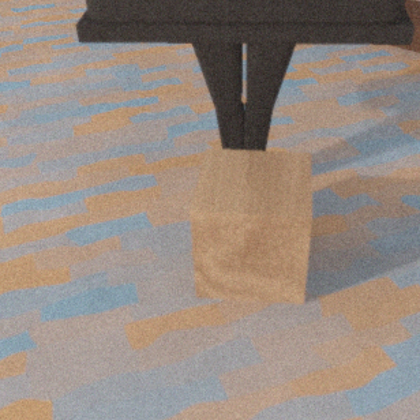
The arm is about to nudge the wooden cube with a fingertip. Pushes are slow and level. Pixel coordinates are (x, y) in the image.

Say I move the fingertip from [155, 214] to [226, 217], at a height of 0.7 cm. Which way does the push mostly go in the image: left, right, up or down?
right

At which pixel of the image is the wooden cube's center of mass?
[253, 225]

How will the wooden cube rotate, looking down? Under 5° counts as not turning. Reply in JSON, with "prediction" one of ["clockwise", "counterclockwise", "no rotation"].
{"prediction": "clockwise"}
